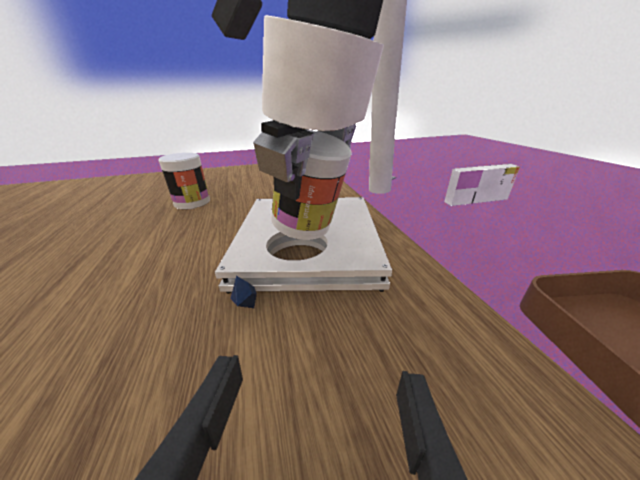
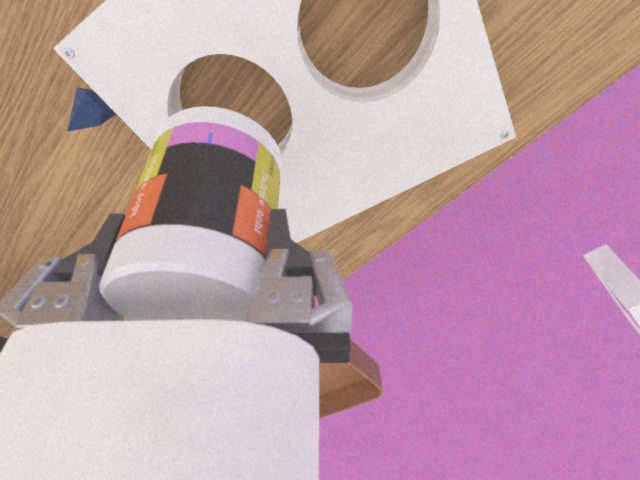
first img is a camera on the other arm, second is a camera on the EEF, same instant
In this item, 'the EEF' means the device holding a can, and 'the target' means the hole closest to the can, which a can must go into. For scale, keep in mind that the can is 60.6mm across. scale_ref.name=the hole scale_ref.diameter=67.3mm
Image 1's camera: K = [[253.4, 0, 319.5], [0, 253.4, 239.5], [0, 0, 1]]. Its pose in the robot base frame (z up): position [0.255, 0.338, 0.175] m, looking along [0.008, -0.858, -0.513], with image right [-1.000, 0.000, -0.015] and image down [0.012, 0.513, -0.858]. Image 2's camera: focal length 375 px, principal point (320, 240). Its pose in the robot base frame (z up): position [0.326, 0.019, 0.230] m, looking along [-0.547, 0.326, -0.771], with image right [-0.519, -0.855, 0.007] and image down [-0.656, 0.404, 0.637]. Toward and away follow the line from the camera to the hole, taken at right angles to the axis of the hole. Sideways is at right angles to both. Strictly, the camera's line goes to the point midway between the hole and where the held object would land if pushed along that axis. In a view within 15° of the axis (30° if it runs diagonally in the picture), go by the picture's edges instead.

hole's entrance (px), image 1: (297, 242)
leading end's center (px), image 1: (300, 221)
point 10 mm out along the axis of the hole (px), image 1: (296, 234)
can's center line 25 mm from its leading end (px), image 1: (304, 201)
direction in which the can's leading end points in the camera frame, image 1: [-0.21, 0.75, 0.63]
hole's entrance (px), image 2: (230, 120)
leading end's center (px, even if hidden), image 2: (221, 156)
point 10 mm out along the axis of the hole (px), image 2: (227, 128)
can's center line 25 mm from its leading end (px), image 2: (213, 193)
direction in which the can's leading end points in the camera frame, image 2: [0.01, -0.82, 0.57]
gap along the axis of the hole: 28.0 mm
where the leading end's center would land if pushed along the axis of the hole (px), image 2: (231, 132)
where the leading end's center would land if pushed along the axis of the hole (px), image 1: (301, 244)
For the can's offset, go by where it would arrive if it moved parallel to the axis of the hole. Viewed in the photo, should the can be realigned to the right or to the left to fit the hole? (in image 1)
Left
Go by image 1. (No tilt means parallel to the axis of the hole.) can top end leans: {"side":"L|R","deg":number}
{"side":"R","deg":12}
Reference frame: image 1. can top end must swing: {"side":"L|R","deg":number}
{"side":"L","deg":12}
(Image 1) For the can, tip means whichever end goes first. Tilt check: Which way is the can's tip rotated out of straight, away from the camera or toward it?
The tip is rotated 10° away from the camera.
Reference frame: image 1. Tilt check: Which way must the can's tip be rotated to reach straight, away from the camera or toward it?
The tip must be rotated 10° toward the camera.
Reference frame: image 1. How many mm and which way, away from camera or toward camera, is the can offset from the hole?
4.9 mm toward the camera.
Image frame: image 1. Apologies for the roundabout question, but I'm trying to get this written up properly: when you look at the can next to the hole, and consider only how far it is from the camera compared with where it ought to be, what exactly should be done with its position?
Move it farther from the camera
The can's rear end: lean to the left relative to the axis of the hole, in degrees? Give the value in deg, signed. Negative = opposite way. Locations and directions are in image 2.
-7
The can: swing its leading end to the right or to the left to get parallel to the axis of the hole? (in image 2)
right
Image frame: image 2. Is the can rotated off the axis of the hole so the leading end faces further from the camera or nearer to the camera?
nearer
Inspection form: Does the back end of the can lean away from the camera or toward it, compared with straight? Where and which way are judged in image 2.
The back end leans 14° away from the camera.
